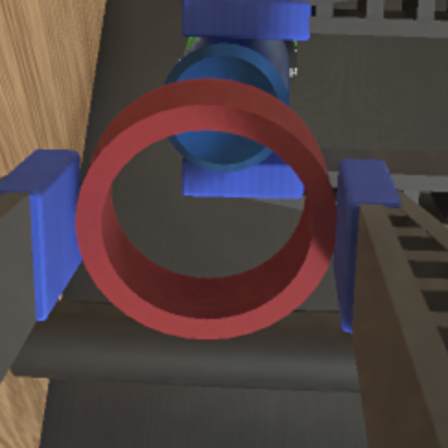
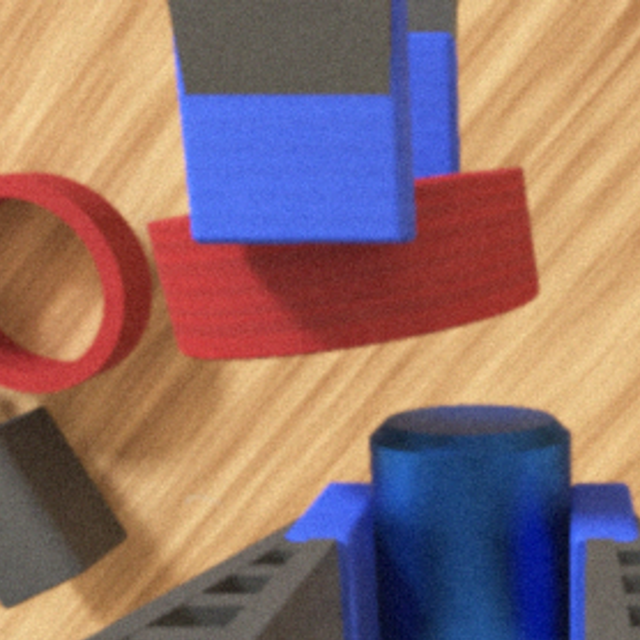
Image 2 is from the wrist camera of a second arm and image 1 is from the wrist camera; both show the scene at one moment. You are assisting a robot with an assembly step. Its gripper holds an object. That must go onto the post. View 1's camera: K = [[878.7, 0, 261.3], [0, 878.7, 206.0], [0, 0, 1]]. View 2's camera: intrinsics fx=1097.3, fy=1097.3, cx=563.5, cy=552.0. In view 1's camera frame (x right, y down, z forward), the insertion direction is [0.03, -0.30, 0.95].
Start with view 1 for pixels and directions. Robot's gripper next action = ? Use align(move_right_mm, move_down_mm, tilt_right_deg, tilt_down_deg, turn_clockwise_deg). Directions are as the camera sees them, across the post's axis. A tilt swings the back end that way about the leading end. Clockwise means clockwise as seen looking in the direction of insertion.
align(2.1, -12.8, -4, -8, 0)
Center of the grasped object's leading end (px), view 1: [208, 193]
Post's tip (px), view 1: [223, 111]
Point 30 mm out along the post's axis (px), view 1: [211, 148]
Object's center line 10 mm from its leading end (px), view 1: [207, 217]
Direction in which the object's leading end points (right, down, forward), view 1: [-0.04, -0.42, 0.90]
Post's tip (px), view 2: [470, 418]
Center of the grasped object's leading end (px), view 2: [363, 318]
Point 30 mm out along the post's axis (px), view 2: [463, 159]
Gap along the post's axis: 11.9 mm
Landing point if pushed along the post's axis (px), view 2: [368, 415]
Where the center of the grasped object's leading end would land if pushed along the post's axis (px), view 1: [213, 176]
